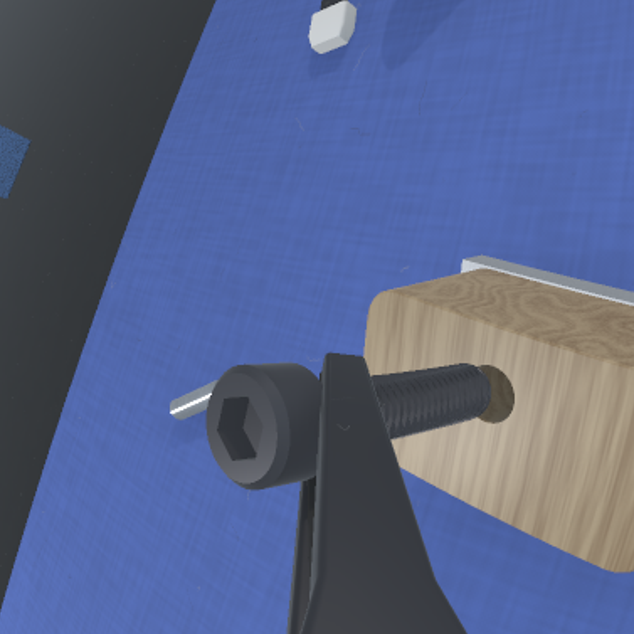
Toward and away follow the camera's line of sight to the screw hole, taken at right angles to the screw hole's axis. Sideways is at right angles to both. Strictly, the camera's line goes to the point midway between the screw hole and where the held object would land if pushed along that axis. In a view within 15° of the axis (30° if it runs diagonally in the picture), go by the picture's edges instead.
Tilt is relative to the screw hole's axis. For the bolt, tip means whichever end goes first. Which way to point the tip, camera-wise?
Toward the camera.
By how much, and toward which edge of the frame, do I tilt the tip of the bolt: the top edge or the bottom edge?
7° toward the top edge
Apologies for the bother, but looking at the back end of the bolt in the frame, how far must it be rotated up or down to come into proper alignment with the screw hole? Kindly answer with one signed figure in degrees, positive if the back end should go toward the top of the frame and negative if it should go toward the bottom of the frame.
-7°
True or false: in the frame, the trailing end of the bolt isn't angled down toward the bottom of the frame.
True
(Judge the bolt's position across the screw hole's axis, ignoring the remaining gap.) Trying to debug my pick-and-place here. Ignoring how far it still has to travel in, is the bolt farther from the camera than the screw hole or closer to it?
Farther
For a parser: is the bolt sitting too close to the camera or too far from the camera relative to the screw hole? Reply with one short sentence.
It is too far from the camera.
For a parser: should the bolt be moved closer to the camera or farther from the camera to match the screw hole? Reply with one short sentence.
It should be moved closer to the camera.
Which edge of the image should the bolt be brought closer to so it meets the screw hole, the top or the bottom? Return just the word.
bottom
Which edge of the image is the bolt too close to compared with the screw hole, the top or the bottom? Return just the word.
top
